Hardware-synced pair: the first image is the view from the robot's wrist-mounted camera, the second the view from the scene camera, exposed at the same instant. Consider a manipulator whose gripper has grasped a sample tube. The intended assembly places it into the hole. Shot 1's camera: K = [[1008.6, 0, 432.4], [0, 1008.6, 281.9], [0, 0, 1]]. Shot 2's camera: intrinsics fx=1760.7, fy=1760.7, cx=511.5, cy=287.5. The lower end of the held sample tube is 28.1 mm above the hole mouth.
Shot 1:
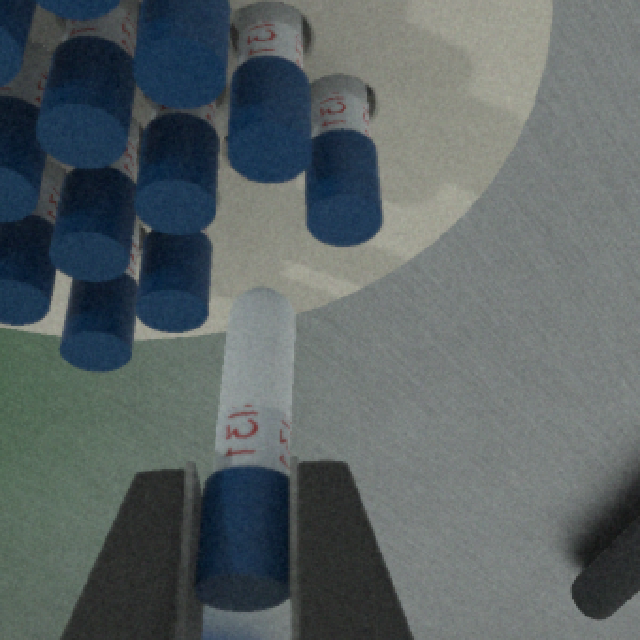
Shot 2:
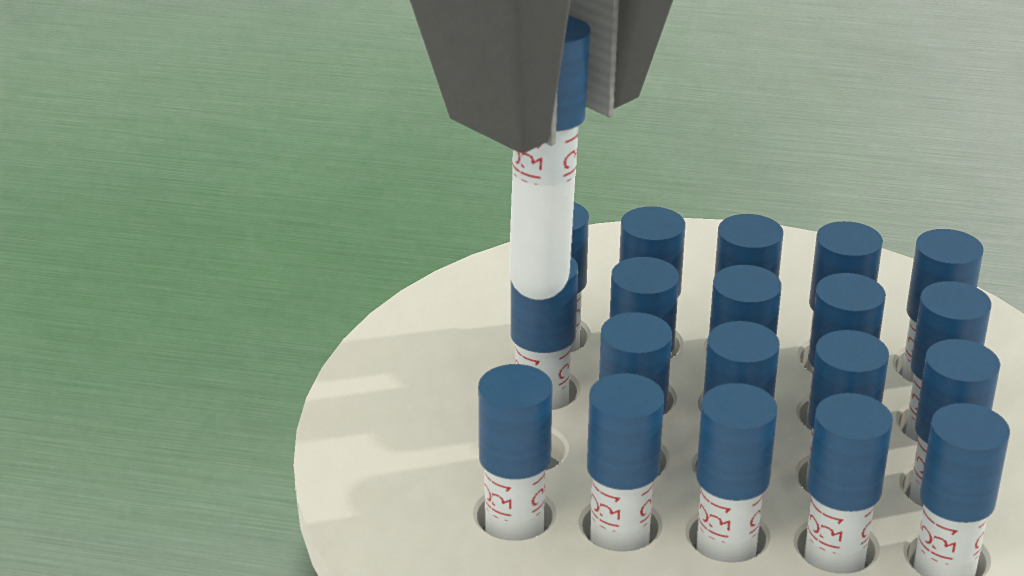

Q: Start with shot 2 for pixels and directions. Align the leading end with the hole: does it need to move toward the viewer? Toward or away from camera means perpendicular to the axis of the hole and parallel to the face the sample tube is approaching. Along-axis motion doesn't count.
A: no
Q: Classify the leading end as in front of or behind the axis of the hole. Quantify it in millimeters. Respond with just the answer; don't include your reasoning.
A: in front, 2.8 mm
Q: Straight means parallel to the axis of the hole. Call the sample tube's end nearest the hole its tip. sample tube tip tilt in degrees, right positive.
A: -2
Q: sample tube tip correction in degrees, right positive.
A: 2
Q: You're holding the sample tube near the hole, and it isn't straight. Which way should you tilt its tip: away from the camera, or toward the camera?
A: away
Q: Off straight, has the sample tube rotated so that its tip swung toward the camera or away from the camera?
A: Toward the camera
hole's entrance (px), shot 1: [257, 153]
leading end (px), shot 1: [263, 294]
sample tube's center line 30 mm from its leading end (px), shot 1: [247, 517]
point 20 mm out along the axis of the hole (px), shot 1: [255, 259]
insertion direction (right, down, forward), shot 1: [-0.09, -0.77, 0.63]
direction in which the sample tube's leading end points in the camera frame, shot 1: [-0.05, -0.77, 0.63]
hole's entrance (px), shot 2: [529, 447]
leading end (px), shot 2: [538, 294]
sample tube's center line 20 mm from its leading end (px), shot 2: [544, 161]
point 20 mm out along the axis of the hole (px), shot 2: [530, 332]
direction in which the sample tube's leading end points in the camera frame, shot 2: [-0.03, 0.85, 0.52]
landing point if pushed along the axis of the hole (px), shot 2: [535, 459]
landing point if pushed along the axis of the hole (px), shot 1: [265, 140]
